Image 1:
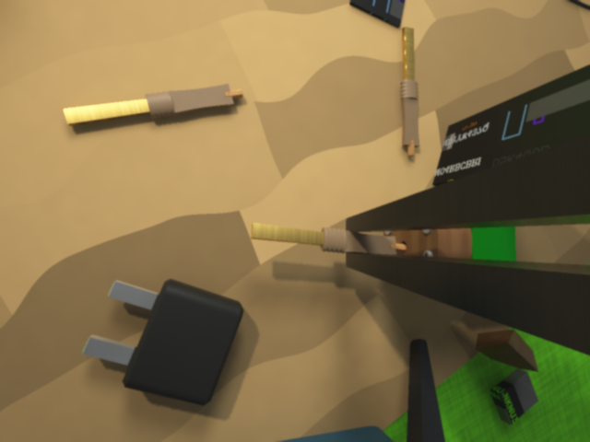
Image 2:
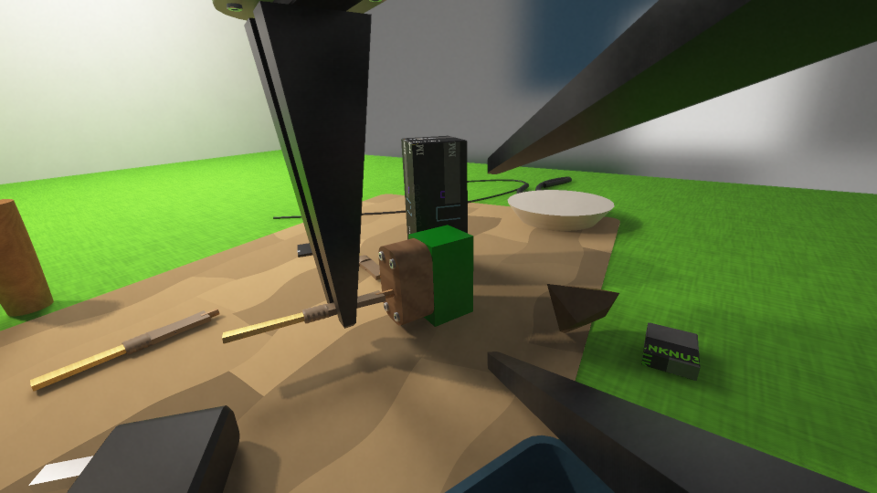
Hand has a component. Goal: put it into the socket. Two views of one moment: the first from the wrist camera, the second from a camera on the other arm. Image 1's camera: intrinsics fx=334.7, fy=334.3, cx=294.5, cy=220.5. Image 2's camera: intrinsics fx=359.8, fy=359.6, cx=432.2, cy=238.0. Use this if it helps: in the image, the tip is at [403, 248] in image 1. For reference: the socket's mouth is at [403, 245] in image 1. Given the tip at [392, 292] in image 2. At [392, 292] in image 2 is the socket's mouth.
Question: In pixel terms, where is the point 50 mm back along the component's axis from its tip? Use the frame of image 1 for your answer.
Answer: [304, 236]

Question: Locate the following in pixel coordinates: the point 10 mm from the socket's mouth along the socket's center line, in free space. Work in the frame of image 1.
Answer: [385, 245]

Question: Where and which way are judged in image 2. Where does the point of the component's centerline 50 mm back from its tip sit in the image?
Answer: [283, 322]

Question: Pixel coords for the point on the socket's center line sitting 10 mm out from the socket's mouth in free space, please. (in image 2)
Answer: [373, 299]

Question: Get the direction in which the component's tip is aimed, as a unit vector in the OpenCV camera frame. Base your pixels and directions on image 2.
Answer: [0.89, -0.19, 0.42]

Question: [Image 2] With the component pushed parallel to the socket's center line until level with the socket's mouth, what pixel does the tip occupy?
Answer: [393, 292]

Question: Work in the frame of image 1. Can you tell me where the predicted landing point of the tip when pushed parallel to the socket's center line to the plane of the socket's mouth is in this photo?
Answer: [404, 248]

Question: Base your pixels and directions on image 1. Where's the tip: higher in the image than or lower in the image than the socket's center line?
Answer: Lower

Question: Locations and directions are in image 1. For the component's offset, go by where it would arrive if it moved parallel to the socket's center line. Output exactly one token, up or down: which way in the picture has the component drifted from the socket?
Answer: down

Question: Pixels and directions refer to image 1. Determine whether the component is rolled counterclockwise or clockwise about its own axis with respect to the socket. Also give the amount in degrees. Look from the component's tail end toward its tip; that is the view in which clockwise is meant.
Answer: Hard to tell from this view: somewhere between 10° clockwise and 24° counterclockwise. A closer look or another angle would help.

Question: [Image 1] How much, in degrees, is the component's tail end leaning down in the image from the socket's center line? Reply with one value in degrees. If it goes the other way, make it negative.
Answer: -5

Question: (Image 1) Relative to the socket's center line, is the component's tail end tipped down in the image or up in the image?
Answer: Up
